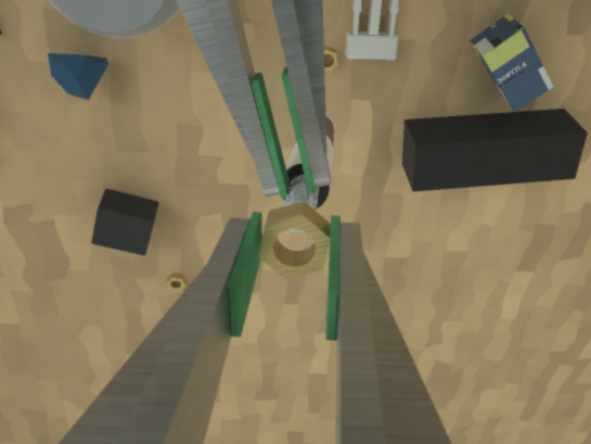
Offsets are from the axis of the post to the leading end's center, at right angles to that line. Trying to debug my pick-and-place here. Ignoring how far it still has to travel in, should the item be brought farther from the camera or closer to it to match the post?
Farther
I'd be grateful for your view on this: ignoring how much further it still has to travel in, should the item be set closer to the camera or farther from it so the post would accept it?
farther
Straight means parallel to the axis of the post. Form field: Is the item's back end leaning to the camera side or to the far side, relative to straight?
The back end leans 6.5° to the far side.
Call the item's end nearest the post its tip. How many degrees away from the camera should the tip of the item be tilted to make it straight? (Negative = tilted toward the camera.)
6.5°
